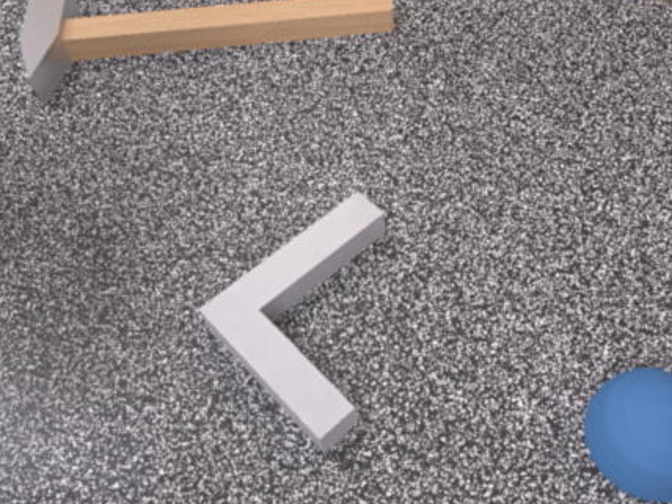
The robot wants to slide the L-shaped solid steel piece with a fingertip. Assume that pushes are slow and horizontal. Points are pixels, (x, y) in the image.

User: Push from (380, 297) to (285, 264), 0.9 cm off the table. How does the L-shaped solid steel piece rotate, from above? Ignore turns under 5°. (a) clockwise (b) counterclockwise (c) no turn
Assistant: b
